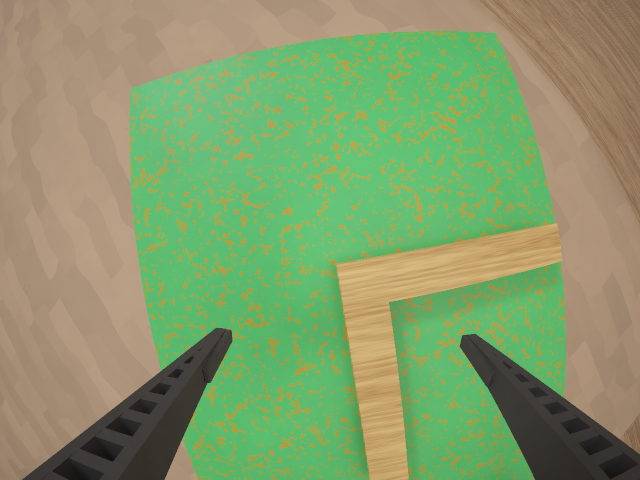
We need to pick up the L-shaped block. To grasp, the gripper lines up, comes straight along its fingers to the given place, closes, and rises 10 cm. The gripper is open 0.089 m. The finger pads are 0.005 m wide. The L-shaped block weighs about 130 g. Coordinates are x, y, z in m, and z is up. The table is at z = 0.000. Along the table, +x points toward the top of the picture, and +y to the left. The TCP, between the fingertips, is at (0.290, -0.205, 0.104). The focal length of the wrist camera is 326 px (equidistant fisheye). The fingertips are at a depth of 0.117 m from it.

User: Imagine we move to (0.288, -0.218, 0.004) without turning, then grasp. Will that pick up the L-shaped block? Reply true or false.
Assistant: true

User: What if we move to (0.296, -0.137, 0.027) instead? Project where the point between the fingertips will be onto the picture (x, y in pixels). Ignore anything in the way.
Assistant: (231, 296)

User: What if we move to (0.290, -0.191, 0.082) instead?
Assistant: (312, 328)

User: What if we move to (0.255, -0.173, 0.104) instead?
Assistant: (267, 419)

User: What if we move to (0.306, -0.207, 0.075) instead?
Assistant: (349, 289)
